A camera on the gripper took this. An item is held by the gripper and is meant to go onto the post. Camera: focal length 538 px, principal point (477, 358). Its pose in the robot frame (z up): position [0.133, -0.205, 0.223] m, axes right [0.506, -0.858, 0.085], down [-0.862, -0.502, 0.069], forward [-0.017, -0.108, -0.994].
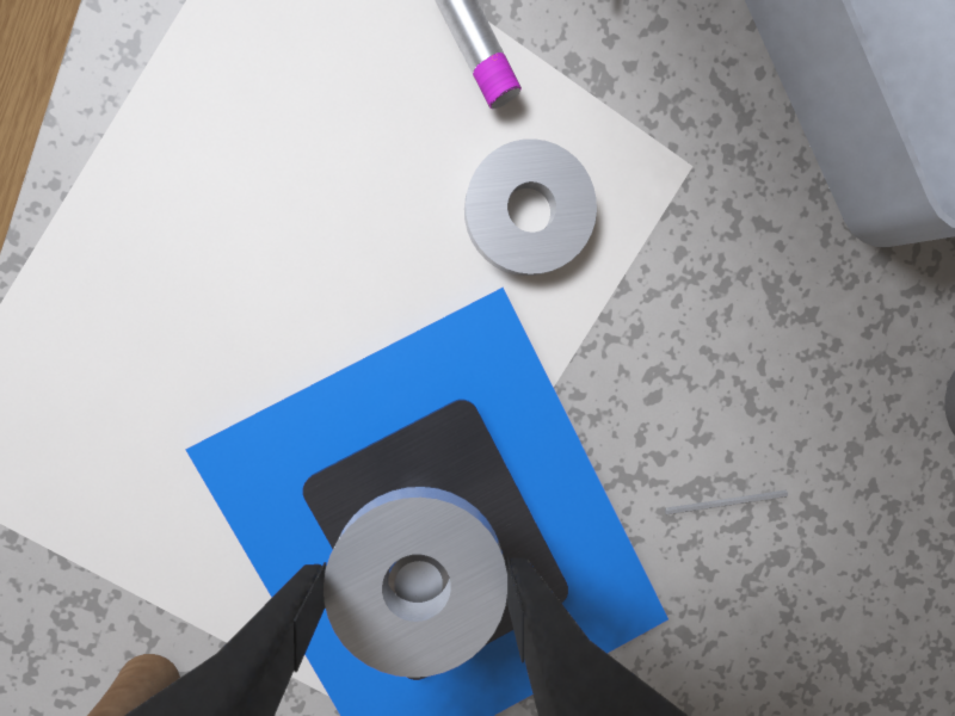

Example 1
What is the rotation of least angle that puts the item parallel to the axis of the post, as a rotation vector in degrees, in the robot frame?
[2, -1, 0]

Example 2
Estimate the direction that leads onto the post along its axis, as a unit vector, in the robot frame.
[0.00, 0.00, -1.00]

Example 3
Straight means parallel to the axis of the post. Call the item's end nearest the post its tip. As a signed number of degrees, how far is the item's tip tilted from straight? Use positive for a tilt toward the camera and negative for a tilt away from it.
-2°

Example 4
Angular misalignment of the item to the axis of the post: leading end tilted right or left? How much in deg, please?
Right, 1°

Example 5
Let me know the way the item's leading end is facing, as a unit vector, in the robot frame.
[-0.01, -0.03, -1.00]

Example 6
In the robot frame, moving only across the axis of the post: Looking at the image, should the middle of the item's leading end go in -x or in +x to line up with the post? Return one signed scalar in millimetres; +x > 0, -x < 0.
-4.4

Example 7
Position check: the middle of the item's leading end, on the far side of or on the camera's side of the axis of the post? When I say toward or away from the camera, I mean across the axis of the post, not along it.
Camera's side

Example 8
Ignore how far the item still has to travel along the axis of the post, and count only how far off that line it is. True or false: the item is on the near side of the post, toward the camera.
True

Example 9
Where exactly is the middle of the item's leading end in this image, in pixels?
(418, 571)

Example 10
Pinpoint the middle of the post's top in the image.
(418, 584)

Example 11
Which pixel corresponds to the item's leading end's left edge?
(331, 569)

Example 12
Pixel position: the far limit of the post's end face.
(417, 607)

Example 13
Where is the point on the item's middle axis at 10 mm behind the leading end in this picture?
(416, 586)

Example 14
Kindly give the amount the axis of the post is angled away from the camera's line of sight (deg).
27°

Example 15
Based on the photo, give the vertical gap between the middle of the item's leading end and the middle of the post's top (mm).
2.1 mm

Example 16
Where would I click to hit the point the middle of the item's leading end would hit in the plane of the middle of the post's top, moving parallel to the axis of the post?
(418, 568)
